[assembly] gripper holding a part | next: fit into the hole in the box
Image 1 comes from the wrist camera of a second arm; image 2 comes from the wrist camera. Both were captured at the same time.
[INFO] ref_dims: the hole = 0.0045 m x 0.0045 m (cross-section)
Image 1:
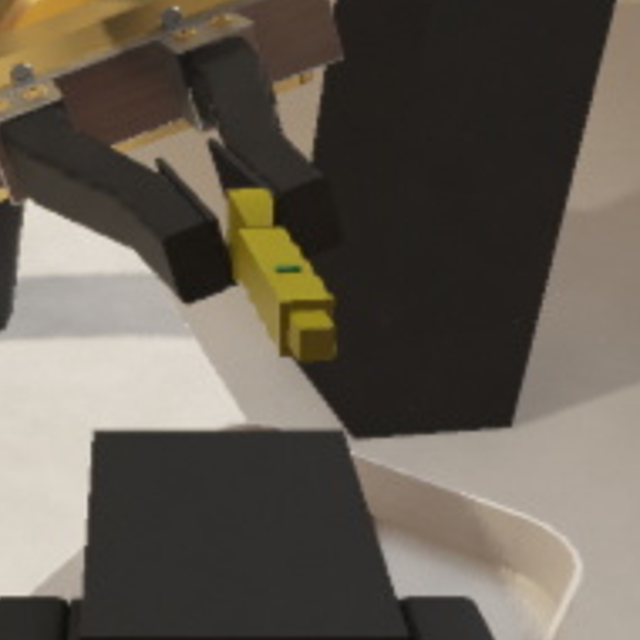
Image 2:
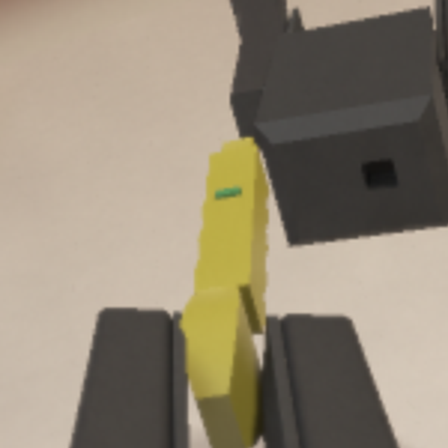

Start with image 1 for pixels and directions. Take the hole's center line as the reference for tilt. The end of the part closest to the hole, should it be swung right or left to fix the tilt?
It should be swung left.
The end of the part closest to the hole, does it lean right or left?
It leans right.
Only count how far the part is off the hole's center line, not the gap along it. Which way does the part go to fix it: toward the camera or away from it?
Away from the camera, 9.6 mm.
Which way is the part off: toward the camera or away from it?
Toward the camera, 9.6 mm.
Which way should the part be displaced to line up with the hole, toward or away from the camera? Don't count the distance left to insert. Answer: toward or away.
away
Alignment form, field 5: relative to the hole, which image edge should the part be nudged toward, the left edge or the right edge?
Left edge
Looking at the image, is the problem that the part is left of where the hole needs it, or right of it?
It's right of it.
